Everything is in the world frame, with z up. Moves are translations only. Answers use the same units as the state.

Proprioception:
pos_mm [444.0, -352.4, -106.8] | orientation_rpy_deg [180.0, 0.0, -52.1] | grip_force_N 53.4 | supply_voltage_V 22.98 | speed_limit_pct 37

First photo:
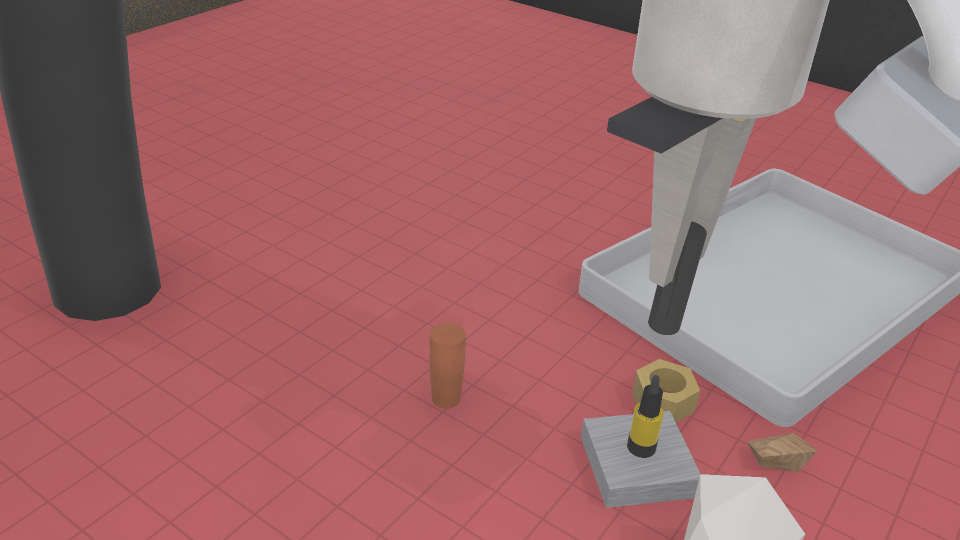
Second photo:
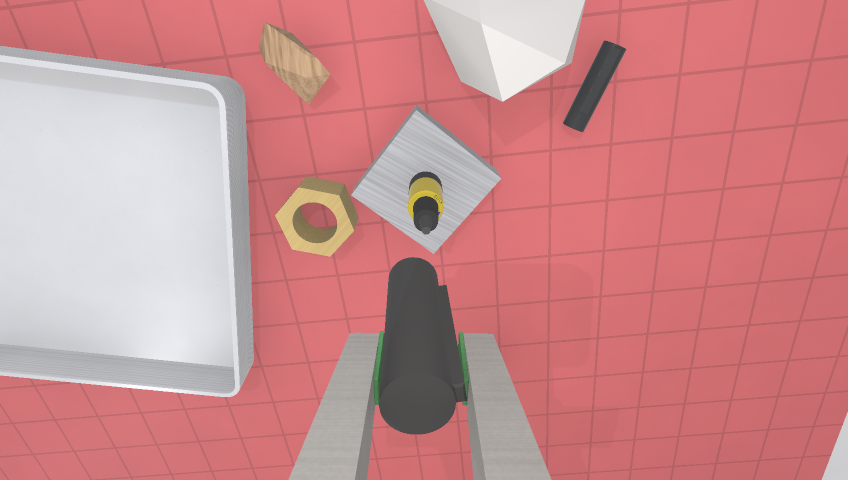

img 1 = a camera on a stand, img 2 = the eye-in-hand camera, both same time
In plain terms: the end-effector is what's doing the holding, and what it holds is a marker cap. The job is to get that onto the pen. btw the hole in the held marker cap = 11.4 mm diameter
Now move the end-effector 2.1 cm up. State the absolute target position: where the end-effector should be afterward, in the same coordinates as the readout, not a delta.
[444.0, -352.4, -85.8]

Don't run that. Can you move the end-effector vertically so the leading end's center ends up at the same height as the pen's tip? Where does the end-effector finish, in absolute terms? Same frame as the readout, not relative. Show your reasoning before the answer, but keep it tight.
Now at [444.0, -352.4, -106.8]
Move by [0.0, 0.0, -28.4]
x: 444.0 + 0.0 = 444.0
y: -352.4 + 0.0 = -352.4
z: -106.8 - 28.4 = -135.2
Final answer: [444.0, -352.4, -135.2]
